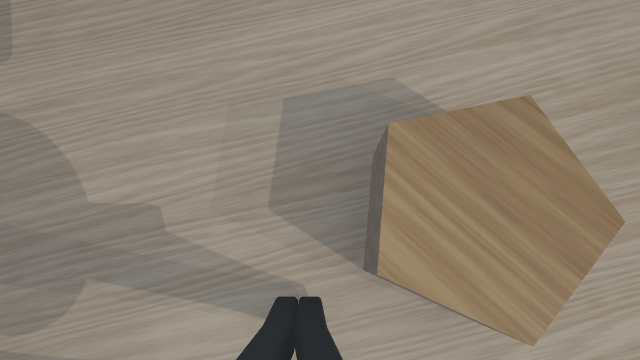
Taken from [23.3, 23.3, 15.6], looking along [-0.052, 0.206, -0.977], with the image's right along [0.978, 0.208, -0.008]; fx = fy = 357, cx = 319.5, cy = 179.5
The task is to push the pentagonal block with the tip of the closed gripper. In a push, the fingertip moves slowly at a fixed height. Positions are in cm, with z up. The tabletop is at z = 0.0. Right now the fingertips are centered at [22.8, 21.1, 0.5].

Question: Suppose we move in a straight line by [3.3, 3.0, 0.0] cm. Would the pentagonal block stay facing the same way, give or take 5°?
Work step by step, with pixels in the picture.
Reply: The push goes from [298, 311] to [392, 254].
In the picture, it goes mostly right.
The center of mass is at [466, 214]. Projected to the push's height, it's at [452, 218].
The push's line passes through the center of mass.
Pushing right, through the center of mass, slides it with almost no turn.
Answer: Yes.
